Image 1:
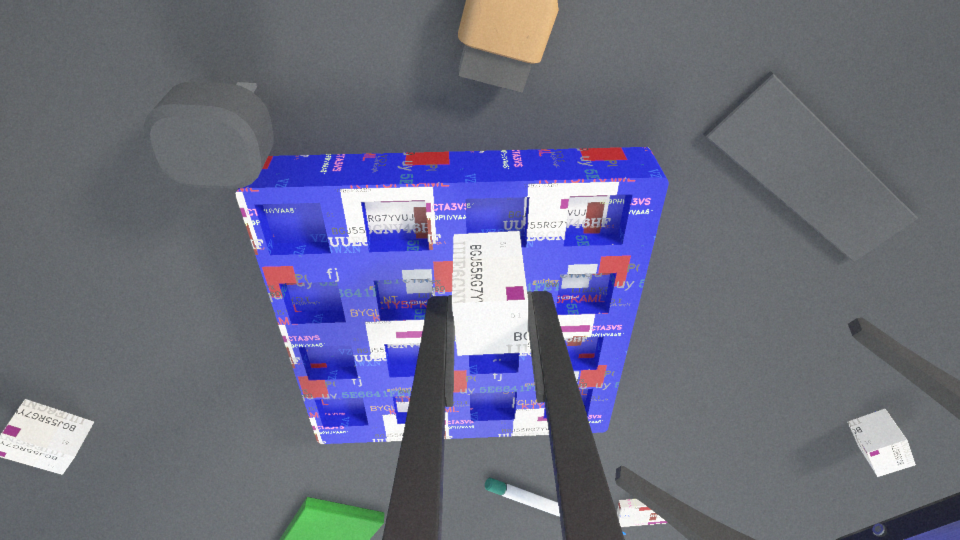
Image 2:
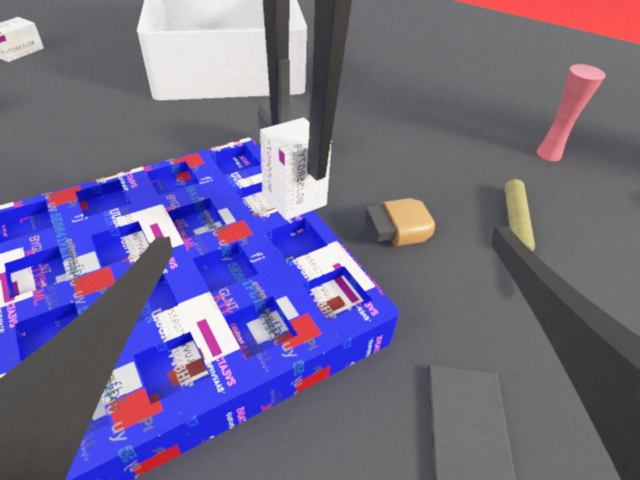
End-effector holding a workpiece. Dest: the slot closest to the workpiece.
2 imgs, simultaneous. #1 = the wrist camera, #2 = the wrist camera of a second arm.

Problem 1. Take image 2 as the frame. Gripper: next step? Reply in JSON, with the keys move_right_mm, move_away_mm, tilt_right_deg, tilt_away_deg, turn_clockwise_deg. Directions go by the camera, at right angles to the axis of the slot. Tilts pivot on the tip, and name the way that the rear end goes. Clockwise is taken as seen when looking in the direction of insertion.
{"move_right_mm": 1.3, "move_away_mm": -4.9, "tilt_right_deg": -1, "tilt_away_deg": -2, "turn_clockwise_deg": 3}
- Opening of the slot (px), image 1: (497, 224)
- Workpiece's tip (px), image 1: (487, 258)
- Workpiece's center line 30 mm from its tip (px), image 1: (490, 317)
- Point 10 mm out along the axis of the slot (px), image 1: (499, 239)
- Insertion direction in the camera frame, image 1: [-0.05, -0.65, 0.76]
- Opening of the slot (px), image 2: (296, 239)
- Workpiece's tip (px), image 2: (294, 199)
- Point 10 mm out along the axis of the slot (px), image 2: (296, 224)
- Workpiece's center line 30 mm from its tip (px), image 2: (295, 145)
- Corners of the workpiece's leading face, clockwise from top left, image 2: (262, 194), (301, 180), (326, 204), (285, 220)
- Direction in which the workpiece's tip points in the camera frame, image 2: [-0.05, 0.73, 0.68]
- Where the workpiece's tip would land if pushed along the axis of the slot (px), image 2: (293, 232)
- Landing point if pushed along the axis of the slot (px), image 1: (484, 221)
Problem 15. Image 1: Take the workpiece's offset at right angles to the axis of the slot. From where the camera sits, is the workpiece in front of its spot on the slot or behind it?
in front
